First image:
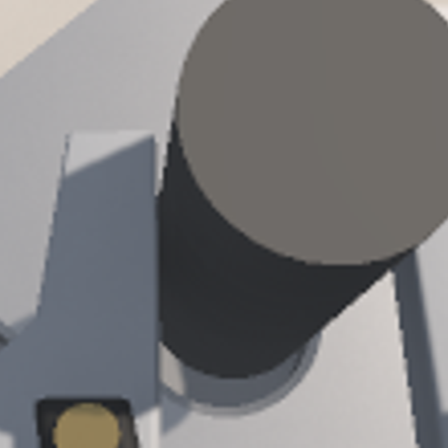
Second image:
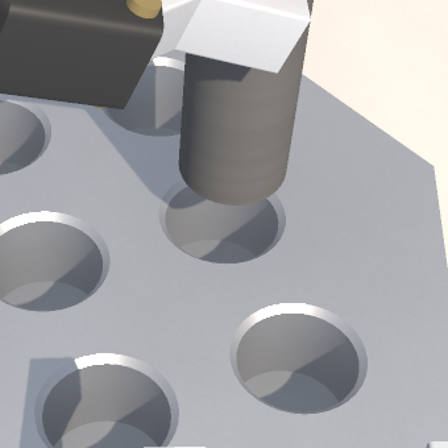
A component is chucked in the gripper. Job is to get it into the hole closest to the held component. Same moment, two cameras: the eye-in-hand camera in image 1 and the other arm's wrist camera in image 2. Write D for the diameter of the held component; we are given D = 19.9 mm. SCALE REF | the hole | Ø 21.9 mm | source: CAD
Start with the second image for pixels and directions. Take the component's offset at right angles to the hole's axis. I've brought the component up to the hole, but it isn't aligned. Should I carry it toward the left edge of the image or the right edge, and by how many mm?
The left edge, 0.8 mm

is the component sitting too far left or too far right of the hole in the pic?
too far right

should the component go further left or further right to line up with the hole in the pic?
further left

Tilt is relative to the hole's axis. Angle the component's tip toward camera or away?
toward
